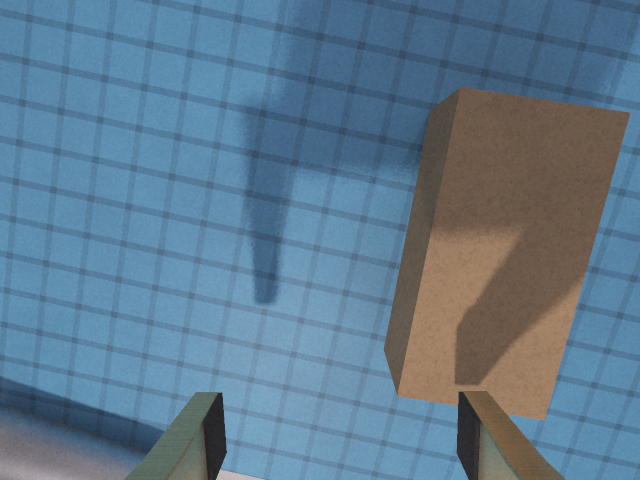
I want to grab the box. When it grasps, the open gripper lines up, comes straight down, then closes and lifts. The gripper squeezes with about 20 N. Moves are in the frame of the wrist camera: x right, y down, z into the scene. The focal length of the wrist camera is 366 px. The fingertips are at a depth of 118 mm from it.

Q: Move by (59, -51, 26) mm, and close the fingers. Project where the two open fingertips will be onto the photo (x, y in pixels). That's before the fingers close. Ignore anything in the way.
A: (390, 261) and (583, 258)

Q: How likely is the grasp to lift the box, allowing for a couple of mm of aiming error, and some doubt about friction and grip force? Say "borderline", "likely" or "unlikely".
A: likely

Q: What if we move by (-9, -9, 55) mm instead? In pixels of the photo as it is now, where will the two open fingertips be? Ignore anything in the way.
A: (236, 345) and (394, 343)

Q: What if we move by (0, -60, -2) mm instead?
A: (223, 238) and (459, 233)
